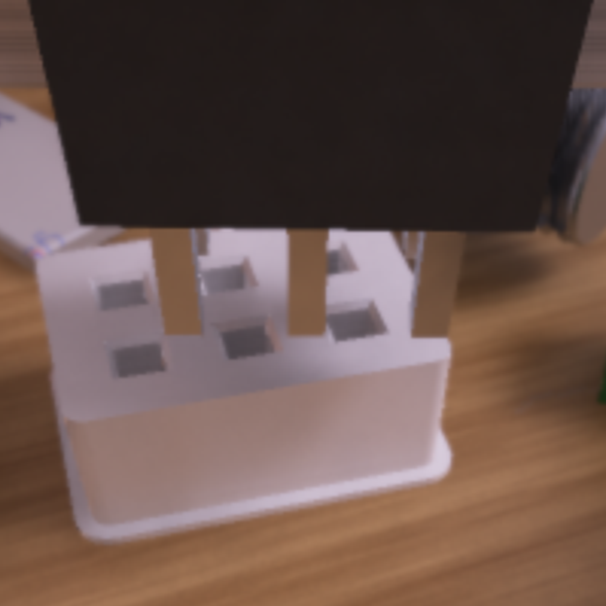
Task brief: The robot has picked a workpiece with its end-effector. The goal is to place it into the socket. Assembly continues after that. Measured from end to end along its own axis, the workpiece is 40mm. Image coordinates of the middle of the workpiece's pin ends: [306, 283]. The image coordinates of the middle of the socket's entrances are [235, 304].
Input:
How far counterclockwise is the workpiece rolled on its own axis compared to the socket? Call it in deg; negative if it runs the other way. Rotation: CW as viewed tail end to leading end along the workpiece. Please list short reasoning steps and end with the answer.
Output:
Across its leading end, its midline runs from [170, 282] to [442, 285]
Matched to the socket, that would run from [172, 305] to [435, 263]
So it's rolled about 15° clockwise
So: -15

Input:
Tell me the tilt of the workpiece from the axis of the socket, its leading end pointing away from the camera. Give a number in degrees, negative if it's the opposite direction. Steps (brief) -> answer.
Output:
Leading end at [306, 283]
20 mm back along its center line: [309, 63]
If it were straight, that would be at [305, 54]
The difference has a component of 8.1 px towards the camera
At about 5.77 px/mm, that's 8.1 / 5.77 = 1.4 mm
Its tail end leans asin(1.4 / 20) = 4° that way, so its leading end points away from the camera
So: 4

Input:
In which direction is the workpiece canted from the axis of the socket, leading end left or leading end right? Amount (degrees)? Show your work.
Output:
Leading end at [306, 283]
20 mm back along its center line: [309, 63]
If it were straight, that would be at [305, 54]
The difference has a component of 2.5 px right
At about 12.18 px/mm, that's 2.5 / 12.18 = 0.2 mm
Its tail end leans asin(0.2 / 20) = 1° that way, so its leading end points left
So: 1° left

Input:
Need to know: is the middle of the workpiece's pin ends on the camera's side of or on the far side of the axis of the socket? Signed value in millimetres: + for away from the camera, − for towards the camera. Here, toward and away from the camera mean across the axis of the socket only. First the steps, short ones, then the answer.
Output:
Leading end at [306, 283], socket at [235, 304]
Gap along the axis ≈ 7.3 mm
Pushed straight in, it lands at [306, 347]
Its miss has a component of 45.0 px towards the camera
Scale that way ≈ 5.63 px/mm
Offset = 45.0 / 5.63 = 8.0 mm
So: -8.0
